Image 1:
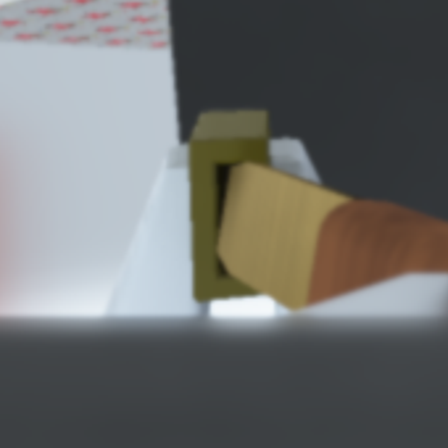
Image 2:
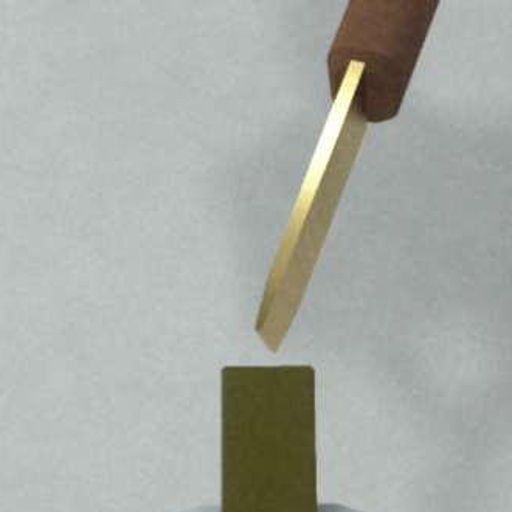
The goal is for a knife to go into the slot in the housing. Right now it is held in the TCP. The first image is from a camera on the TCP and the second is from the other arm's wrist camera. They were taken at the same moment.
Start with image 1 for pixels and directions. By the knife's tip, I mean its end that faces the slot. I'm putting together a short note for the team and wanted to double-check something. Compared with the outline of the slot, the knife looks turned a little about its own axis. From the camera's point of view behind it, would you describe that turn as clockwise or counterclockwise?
Clockwise
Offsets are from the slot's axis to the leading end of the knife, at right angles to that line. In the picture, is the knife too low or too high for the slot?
It's too high in the picture.
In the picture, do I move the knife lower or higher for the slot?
Move it lower in the picture.
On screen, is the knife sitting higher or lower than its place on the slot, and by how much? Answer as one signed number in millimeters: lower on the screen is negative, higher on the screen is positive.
+3.1 mm
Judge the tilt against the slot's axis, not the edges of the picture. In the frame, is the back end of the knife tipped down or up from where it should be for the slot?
up
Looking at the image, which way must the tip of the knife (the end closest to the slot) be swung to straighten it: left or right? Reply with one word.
right
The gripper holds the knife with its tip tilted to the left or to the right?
The tip is tilted to the left.
